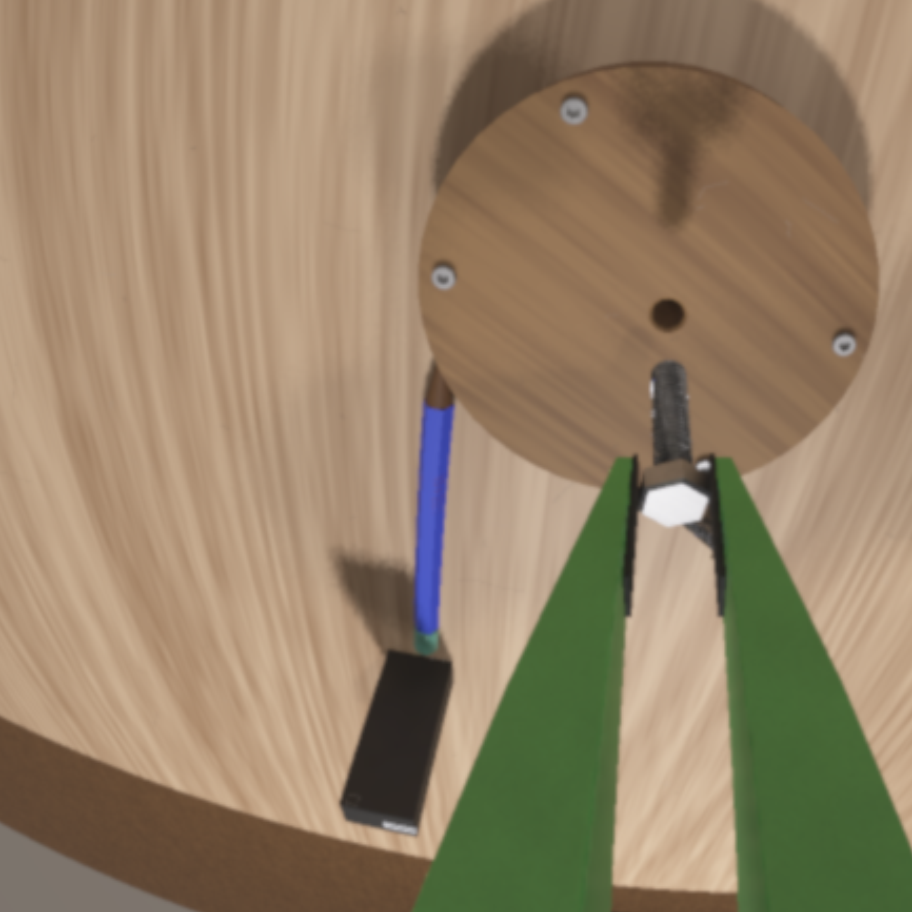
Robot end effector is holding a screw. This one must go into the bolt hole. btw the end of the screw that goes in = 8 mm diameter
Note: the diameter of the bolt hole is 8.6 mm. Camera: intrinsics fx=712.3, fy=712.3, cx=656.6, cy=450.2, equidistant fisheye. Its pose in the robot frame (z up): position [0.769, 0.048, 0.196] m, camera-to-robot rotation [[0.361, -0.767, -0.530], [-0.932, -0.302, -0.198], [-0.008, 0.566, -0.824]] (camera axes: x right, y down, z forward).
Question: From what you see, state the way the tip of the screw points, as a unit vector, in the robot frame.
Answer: [0.19, 0.10, -0.98]
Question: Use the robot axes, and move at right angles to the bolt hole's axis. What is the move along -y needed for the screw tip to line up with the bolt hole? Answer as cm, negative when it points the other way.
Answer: -0.01
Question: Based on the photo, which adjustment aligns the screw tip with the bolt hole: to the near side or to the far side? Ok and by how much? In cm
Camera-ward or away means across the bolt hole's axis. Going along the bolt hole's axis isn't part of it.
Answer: 0.03 cm to the near side
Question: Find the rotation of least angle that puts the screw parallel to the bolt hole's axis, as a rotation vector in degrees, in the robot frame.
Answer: [-6, 11, 0]
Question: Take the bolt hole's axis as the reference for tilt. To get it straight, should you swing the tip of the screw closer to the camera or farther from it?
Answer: farther
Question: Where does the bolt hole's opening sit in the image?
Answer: [667, 314]
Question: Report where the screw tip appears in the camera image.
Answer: [668, 372]
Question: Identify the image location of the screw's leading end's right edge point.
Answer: [685, 372]
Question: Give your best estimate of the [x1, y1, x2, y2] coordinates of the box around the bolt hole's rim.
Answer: [651, 299, 684, 329]
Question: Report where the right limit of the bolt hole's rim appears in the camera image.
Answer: [684, 314]
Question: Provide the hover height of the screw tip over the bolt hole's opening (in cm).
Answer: 3.12
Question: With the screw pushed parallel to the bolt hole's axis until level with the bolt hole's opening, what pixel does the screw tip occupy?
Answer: [667, 315]
